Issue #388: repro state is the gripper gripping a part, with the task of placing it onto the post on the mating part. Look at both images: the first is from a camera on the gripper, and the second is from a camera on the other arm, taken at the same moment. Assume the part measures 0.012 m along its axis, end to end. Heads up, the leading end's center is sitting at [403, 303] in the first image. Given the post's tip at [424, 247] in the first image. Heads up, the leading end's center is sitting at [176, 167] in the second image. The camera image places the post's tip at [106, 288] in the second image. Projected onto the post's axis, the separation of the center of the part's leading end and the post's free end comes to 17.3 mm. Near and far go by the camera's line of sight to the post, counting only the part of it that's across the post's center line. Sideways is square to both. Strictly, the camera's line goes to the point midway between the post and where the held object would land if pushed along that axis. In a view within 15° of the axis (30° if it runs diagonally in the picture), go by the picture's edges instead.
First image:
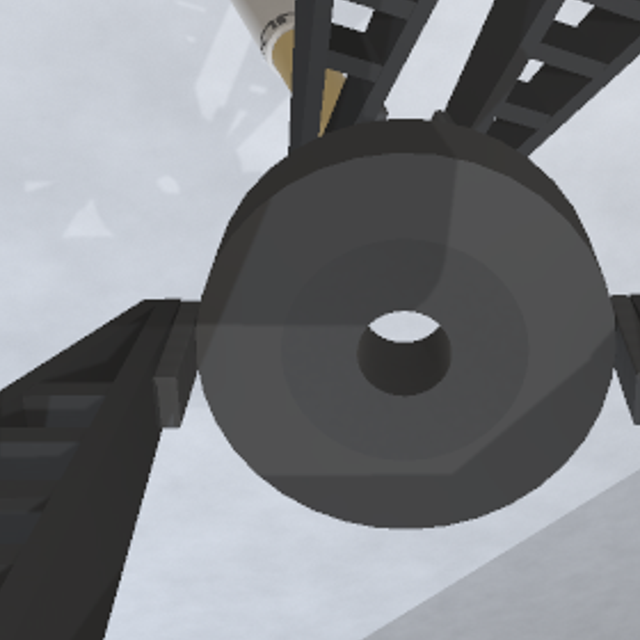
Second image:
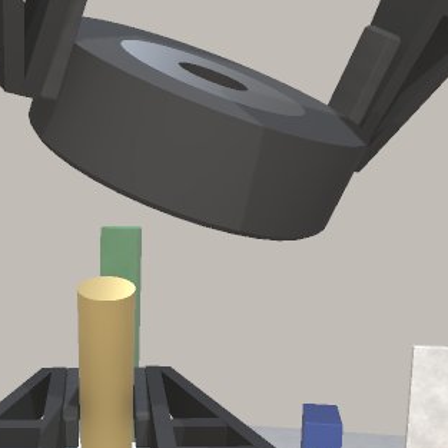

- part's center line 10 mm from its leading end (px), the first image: [404, 345]
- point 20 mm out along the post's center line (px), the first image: [484, 338]
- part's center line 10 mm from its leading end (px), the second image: [207, 91]
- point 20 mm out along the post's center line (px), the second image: [106, 145]
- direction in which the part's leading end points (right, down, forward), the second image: [-0.31, 0.81, 0.49]
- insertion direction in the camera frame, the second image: [0.02, 0.87, 0.50]
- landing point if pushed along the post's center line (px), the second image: [171, 289]
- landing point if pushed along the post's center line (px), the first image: [358, 226]
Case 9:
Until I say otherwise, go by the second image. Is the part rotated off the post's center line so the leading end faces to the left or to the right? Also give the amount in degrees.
19 degrees left
